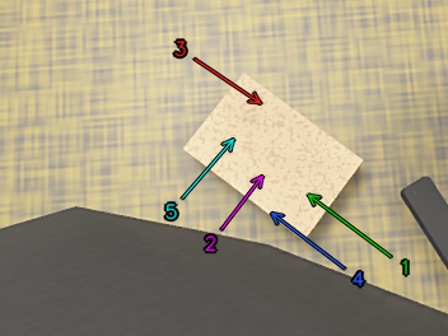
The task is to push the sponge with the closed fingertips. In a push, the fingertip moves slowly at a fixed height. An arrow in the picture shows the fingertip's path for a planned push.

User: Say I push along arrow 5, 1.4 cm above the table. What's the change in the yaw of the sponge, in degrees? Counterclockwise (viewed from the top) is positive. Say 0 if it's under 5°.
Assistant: -33
